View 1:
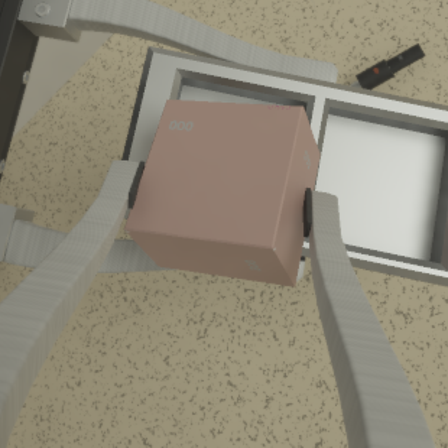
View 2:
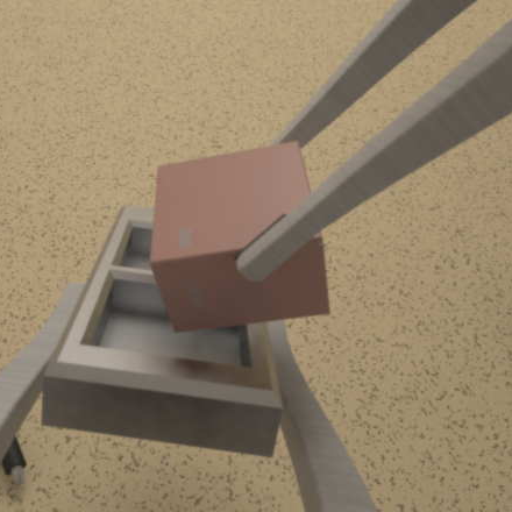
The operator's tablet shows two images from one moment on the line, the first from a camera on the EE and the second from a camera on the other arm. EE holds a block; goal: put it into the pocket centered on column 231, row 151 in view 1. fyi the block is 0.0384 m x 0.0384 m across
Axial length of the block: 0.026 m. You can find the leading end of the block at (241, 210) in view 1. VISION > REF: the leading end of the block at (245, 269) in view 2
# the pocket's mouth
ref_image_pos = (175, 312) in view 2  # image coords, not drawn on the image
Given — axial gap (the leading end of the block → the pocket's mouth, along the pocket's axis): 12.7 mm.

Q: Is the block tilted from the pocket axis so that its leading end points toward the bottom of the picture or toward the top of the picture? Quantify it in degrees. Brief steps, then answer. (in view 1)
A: Leading end at (241, 210)
20 mm back along its center line: (220, 177)
If it were straight, that would be at (244, 206)
The difference has a component of 30.0 px toward the top of the picture
At about 3.99 px/mm, that's 30.0 / 3.99 = 7.5 mm
Its rear end leans asin(7.5 / 20) = 22° that way, so its leading end points toward the bottom of the picture
Answer: 22° down

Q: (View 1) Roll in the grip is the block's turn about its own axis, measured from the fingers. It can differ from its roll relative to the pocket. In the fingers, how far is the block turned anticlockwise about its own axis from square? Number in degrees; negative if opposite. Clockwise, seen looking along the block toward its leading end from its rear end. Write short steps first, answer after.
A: Across its leading end, its midline runs from (179, 203) to (307, 217)
Square in the fingers, that would run from (178, 209) to (308, 211)
So it's rolled about 6° clockwise
Answer: -6

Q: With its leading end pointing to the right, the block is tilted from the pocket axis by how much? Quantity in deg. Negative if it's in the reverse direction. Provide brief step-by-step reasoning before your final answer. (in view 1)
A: Leading end at (241, 210)
20 mm back along its center line: (220, 177)
If it were straight, that would be at (244, 206)
The difference has a component of 22.8 px to the left
At about 3.96 px/mm, that's 22.8 / 3.96 = 5.8 mm
Its rear end leans asin(5.8 / 20) = 17° that way, so its leading end points to the right
Answer: 17

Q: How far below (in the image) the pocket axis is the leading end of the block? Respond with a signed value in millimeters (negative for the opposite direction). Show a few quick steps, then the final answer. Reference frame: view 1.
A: Leading end at (241, 210), pocket at (231, 151)
Gap along the axis ≈ 12.7 mm
Pushed straight in, it lands at (239, 212)
Its miss has a component of 61.7 px toward the bottom of the picture
Scale that way ≈ 3.38 px/mm
Offset = 61.7 / 3.38 = 18.3 mm
Answer: 18.3

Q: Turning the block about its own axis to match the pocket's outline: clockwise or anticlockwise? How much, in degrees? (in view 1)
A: 0°

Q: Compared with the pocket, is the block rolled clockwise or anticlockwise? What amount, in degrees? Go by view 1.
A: 0°
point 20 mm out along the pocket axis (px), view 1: (233, 141)
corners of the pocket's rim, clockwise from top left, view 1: (181, 75), (308, 100), (284, 230), (152, 203)
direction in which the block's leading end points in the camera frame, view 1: [0.29, 0.57, 0.77]
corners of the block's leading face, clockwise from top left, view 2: (179, 233), (305, 214), (328, 313), (176, 332)
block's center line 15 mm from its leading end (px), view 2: (236, 228)
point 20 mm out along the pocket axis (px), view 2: (184, 244)
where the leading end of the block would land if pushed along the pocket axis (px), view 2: (238, 310)
